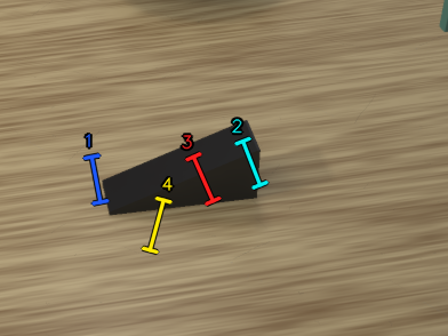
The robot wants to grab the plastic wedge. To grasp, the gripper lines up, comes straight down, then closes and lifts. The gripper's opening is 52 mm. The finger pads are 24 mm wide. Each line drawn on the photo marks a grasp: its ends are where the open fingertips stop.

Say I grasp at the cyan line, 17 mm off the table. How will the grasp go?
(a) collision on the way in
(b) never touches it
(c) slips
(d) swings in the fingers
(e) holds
e
